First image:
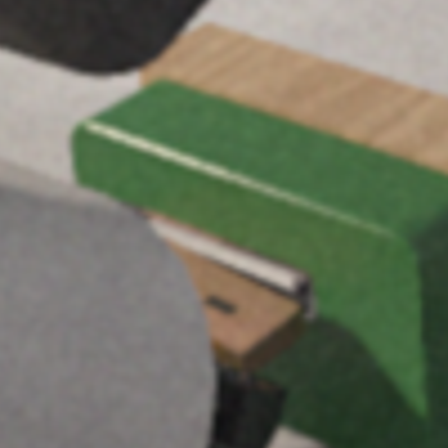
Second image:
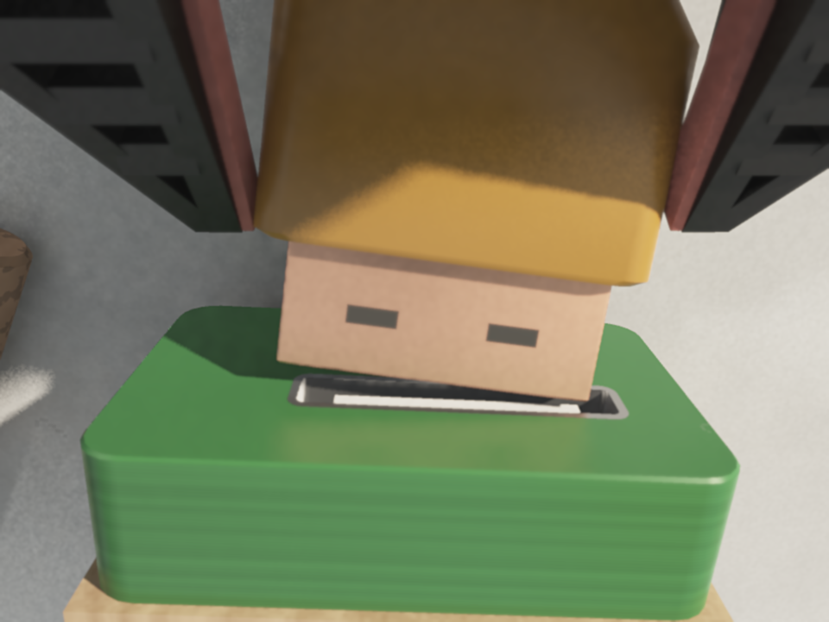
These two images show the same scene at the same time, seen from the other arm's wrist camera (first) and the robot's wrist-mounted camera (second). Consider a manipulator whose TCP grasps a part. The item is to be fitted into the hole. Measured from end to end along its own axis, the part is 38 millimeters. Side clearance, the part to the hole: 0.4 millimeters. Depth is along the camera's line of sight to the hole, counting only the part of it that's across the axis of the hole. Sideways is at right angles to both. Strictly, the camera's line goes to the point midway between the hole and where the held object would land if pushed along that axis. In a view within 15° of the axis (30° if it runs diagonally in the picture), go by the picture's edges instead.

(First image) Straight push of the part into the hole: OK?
No. Swing the part's rear end 3 degrees up in the image and 9 degrees toward the camera, pivoting on its leading end. Shift the part 2.1 mm up in the image and 1.4 mm away from the camera. Then push it straight in.
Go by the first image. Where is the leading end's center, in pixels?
[219, 275]
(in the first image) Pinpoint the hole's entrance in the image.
[213, 258]
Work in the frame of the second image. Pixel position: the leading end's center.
[432, 375]
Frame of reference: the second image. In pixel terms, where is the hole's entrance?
[457, 396]
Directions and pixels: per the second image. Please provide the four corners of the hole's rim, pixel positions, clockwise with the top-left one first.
[303, 377], [606, 390], [621, 415], [295, 402]
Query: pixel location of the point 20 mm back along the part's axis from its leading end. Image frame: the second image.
[465, 163]
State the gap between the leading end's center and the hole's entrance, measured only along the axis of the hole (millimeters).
1.7 mm
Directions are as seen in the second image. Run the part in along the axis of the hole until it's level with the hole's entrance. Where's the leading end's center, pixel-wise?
[431, 391]
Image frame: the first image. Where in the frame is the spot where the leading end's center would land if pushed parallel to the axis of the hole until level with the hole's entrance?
[228, 269]
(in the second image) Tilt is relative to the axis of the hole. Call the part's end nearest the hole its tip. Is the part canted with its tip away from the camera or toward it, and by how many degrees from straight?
Tip toward the camera, 9°
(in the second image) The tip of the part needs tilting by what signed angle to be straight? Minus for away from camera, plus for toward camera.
-9°
